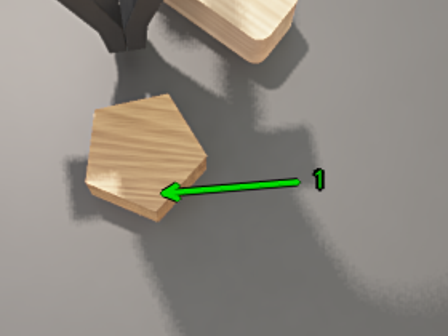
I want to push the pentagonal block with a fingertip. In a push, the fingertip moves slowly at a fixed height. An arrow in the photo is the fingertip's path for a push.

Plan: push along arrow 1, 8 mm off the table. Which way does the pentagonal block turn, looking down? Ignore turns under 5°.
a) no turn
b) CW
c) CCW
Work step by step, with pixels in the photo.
The push goes from (296, 182) to (164, 193).
In the photo, it goes mostly left.
The center of mass is at (143, 157).
The push's line passes below the center of mass.
Pushing left, below the center of mass, turns it clockwise.
Answer: b
